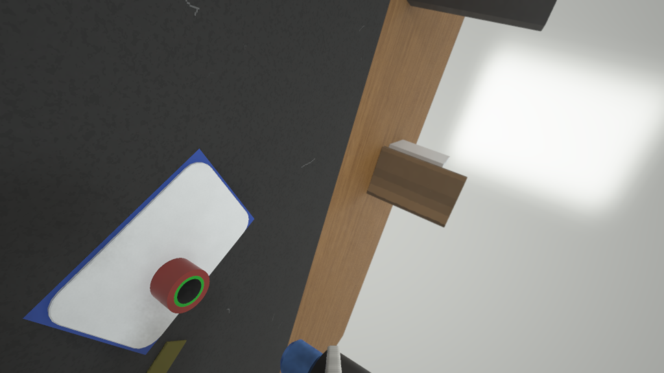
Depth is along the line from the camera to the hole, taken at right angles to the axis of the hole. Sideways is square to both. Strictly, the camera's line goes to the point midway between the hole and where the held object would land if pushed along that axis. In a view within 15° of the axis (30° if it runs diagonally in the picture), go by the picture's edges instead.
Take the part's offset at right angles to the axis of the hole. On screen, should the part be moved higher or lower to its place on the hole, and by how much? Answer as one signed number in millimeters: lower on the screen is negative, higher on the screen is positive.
-3 mm
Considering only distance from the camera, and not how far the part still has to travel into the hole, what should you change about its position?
Move it farther from the camera
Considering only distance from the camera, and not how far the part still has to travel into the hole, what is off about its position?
It is too close to the camera
